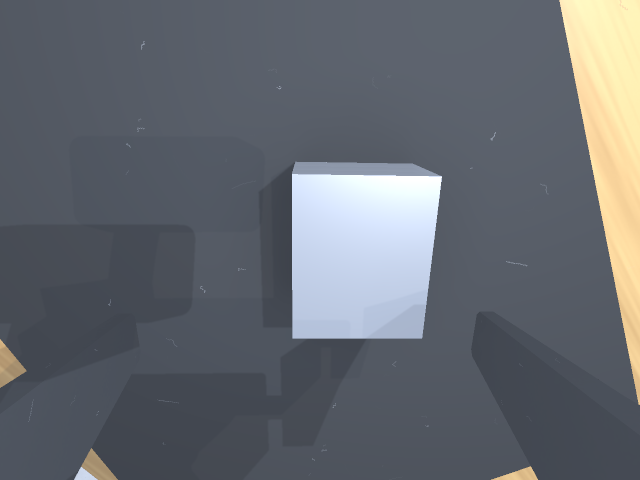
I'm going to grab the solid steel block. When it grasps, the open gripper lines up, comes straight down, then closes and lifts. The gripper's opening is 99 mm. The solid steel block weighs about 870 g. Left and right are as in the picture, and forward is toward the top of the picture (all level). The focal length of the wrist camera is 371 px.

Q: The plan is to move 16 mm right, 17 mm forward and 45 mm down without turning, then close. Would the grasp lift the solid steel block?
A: Yes.

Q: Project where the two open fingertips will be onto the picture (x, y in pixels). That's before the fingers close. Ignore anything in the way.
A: [223, 232] and [472, 233]

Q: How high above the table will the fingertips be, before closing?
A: 18 mm

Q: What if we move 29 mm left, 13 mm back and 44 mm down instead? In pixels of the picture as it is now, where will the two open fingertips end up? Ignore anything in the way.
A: [117, 303] and [356, 301]

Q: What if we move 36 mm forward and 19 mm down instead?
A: [146, 200] and [463, 201]

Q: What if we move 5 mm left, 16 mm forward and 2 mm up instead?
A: [108, 285] and [467, 284]
